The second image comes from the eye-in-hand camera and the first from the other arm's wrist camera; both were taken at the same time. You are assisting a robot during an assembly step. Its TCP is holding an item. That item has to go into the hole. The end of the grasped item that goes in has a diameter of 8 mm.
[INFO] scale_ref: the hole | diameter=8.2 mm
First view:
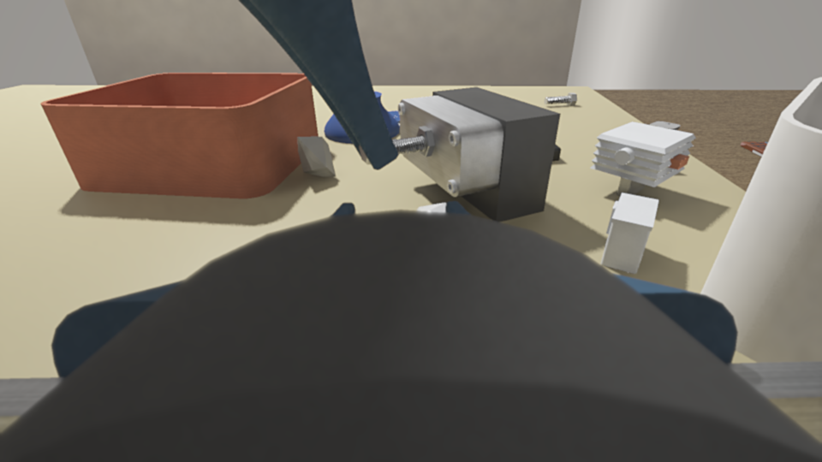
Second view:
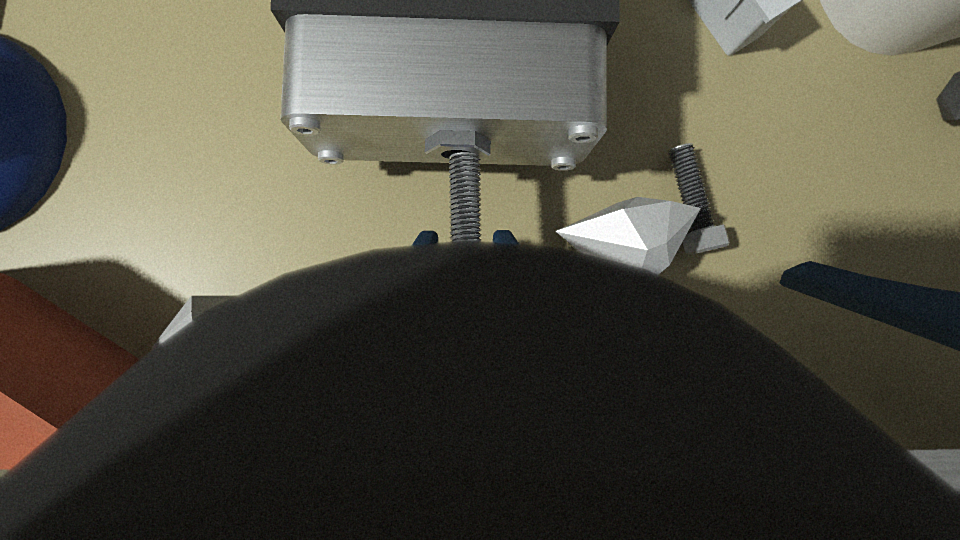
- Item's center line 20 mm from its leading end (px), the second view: (465, 235)
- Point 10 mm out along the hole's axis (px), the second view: (456, 194)
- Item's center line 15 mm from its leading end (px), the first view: (396, 146)
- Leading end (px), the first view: (422, 143)
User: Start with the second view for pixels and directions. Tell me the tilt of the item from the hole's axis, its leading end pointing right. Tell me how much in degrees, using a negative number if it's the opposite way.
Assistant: -2
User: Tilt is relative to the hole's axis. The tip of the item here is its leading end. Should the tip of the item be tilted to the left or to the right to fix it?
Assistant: The tip should be tilted to the right.
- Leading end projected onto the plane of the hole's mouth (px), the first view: (423, 143)
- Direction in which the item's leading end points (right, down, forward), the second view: [-0.02, -0.99, 0.13]
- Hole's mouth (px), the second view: (457, 155)
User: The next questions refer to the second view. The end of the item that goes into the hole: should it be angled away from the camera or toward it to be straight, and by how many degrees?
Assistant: Toward the camera, 2°
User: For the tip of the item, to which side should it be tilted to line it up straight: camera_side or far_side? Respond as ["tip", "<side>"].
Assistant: ["tip", "camera_side"]
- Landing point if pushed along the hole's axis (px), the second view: (464, 155)
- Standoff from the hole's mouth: 0 mm
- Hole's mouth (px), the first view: (421, 142)
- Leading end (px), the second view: (464, 156)
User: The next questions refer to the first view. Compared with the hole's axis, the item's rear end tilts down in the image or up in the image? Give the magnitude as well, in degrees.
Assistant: Up, 2°
